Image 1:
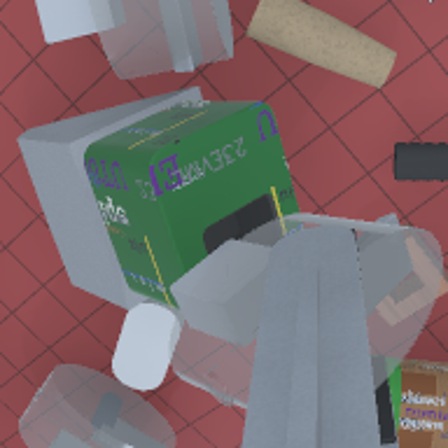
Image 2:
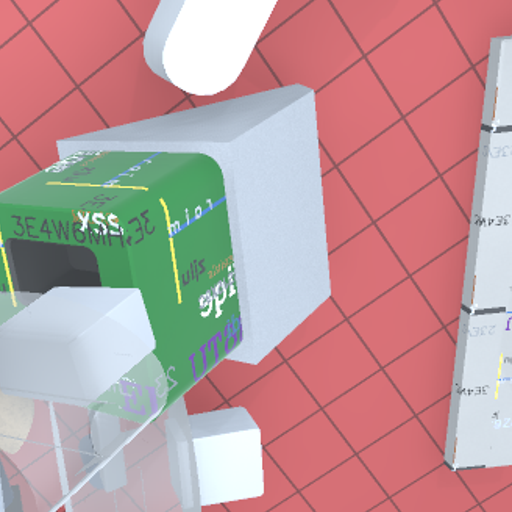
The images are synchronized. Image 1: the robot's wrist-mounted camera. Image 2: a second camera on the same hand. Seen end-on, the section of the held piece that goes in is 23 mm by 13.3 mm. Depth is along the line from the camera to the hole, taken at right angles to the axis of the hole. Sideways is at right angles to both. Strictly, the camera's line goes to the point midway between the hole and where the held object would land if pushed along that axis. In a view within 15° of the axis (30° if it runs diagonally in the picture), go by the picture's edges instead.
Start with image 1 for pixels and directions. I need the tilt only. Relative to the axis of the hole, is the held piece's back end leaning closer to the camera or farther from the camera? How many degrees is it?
Closer, 1°
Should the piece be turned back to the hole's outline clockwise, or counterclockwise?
clockwise
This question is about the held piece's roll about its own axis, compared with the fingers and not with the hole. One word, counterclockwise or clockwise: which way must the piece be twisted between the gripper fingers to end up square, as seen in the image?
clockwise
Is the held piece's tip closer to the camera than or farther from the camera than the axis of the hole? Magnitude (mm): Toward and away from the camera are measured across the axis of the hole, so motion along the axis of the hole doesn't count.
Closer, 18 mm
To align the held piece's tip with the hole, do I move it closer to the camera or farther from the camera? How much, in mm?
Farther, 18 mm
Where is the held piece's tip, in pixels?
(208, 282)
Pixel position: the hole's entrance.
(245, 237)
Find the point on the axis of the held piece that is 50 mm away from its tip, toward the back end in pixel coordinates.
(345, 319)
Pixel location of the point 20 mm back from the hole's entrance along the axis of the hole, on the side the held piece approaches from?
(291, 248)
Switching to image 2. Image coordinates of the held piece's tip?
(105, 314)
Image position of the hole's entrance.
(53, 277)
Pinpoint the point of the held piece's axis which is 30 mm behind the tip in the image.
(12, 387)
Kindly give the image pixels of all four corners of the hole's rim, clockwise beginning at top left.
(5, 240), (92, 250), (104, 317), (19, 301)
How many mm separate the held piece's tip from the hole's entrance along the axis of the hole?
11 mm
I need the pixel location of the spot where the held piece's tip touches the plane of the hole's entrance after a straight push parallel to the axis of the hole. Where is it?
(136, 291)
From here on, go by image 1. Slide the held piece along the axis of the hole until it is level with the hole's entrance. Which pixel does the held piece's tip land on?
(184, 274)
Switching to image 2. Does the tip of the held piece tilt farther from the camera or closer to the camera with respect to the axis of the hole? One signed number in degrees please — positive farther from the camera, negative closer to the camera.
-1
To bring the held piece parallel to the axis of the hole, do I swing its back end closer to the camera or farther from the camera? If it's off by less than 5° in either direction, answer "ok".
ok
